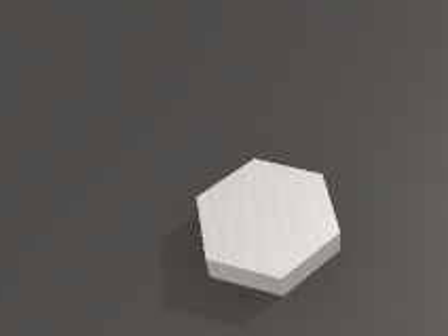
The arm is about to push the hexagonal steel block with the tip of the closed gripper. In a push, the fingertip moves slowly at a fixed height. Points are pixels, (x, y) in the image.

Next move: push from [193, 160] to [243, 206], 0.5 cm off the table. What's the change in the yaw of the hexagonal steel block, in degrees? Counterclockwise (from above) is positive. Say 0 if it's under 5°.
0
